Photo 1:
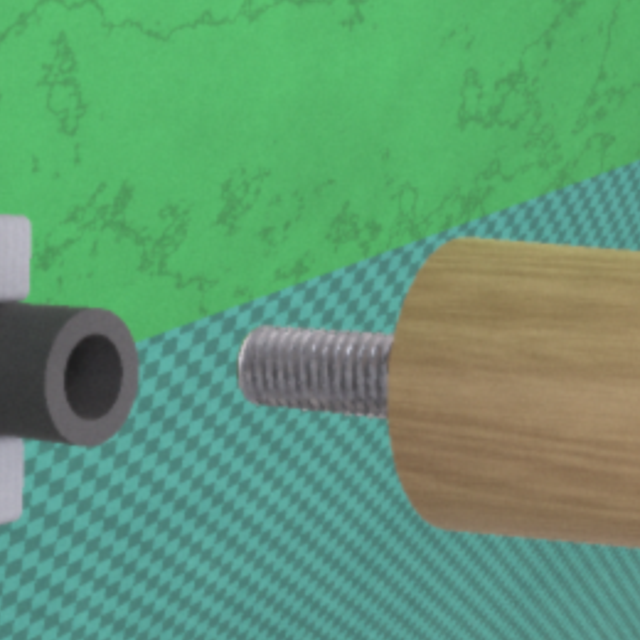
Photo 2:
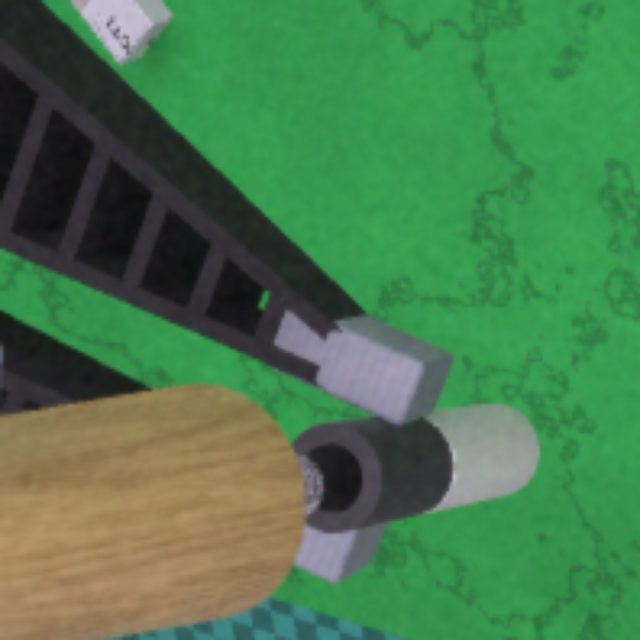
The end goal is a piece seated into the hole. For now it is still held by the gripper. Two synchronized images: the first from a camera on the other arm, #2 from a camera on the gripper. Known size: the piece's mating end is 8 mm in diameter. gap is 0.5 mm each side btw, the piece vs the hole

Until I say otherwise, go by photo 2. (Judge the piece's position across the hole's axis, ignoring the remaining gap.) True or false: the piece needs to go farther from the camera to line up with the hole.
True
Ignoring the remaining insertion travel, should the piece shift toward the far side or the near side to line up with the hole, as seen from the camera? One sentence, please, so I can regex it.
It should shift toward the far side.
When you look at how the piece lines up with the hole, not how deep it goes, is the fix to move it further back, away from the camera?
Yes
